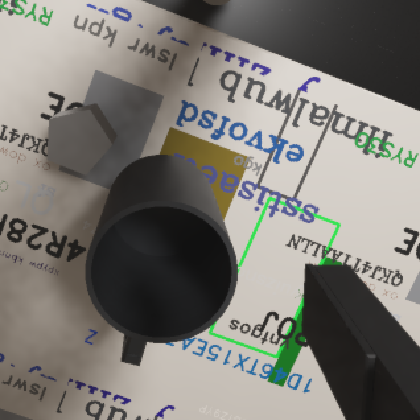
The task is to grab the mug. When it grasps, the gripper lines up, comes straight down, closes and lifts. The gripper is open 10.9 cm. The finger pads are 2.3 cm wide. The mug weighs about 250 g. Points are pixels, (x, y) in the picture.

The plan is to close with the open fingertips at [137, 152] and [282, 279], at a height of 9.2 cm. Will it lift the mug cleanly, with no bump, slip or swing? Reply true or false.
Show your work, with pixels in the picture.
Way in: clear.
The fingers overlap it by 0.2 cm from their tips.
They meet a corner or a slope.
That's too steep for friction to hold.
Answer: false
